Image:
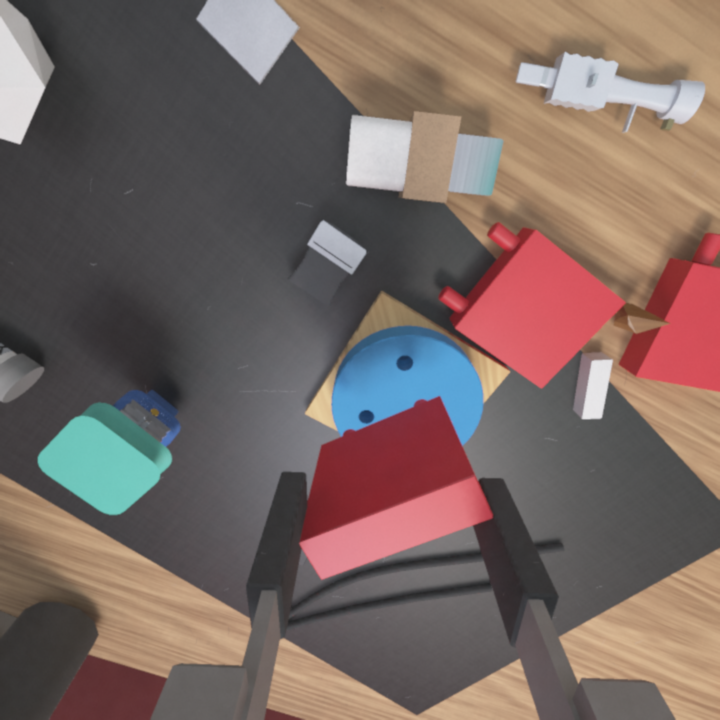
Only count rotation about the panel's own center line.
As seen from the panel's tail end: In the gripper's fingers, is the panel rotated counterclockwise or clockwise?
Counterclockwise
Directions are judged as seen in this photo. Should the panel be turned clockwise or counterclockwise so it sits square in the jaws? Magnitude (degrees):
27° clockwise
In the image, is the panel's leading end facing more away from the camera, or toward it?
Away
